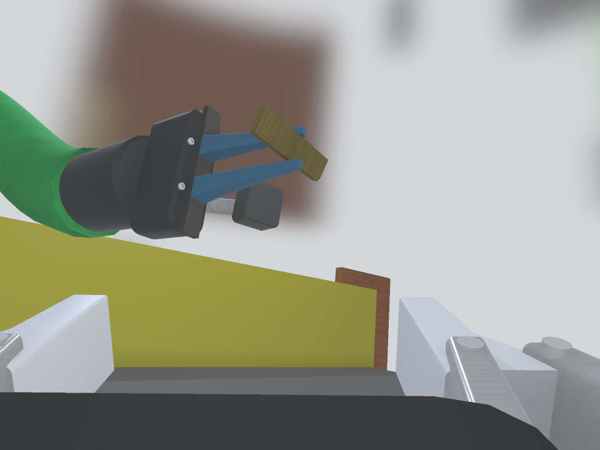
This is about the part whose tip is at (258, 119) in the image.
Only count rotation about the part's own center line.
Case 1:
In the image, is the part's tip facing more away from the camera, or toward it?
Toward

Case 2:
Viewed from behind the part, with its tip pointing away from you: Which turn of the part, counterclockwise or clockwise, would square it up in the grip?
Clockwise
